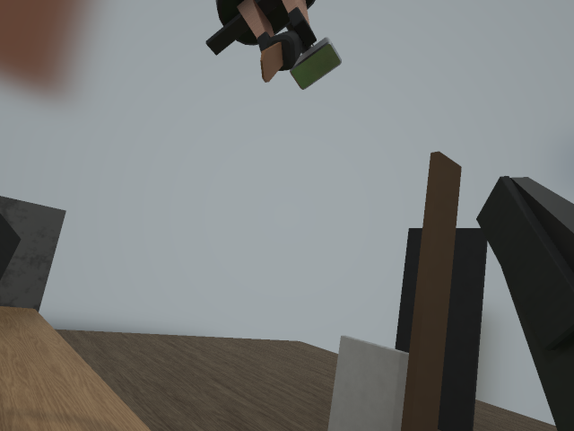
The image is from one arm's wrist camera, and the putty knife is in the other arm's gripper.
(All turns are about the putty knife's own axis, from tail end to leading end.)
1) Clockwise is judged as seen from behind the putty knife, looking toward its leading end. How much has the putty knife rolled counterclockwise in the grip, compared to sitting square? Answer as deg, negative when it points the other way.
30
